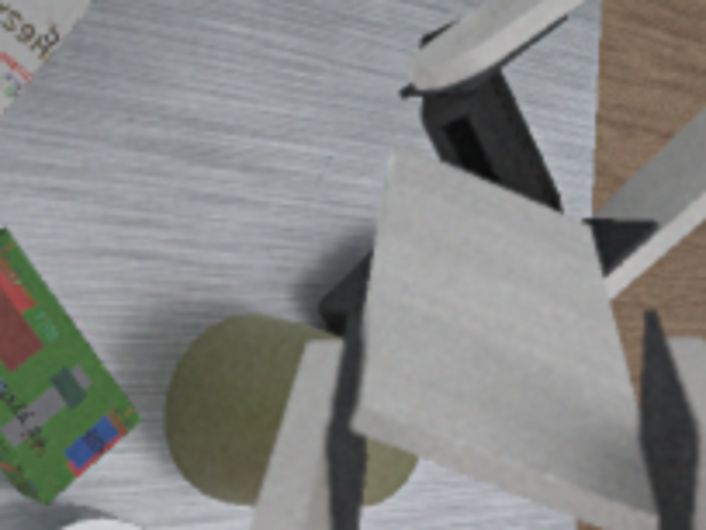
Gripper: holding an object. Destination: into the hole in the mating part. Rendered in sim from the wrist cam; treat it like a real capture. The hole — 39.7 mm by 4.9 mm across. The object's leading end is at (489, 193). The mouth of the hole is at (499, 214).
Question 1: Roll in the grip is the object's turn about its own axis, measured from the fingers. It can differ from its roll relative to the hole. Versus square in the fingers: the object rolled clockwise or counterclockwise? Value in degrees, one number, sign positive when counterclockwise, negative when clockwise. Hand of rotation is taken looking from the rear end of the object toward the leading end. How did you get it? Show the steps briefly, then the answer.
Across its leading end, its midline runs from (392, 151) to (584, 234)
Square in the fingers, that would run from (383, 194) to (596, 192)
So it's rolled about 25° clockwise
=> -25
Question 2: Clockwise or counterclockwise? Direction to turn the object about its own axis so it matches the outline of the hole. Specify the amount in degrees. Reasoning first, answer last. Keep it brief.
Across its leading end, its midline runs from (392, 151) to (584, 234)
Matched to the hole, that would run from (444, 101) to (532, 280)
So it's rolled about 40° counterclockwise
=> Clockwise, 40 deg
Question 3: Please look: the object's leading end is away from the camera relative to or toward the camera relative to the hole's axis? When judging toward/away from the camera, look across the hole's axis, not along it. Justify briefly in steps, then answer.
Leading end at (489, 193), hole at (499, 214)
Gap along the axis ≈ 0.7 mm
Pushed straight in, it lands at (489, 192)
Its miss has a component of 23.0 px toward the camera
Scale that way ≈ 5.06 px/mm
Offset = 23.0 / 5.06 = 4.5 mm
=> Toward
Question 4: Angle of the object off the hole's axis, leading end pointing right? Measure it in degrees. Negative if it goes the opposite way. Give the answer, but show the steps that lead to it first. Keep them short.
Leading end at (489, 193)
50 mm back along its center line: (498, 322)
If it were straight, that would be at (499, 322)
The difference has a component of 0.4 px left
At about 6.99 px/mm, that's 0.4 / 6.99 = 0.1 mm
Its rear end leans asin(0.1 / 50) = 0° that way
=> 0
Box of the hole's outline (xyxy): [441, 115, 555, 306]
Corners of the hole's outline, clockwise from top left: (441, 126), (466, 115), (555, 297), (531, 306)
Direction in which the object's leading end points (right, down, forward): [0.00, -0.36, 0.93]
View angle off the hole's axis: 23 deg
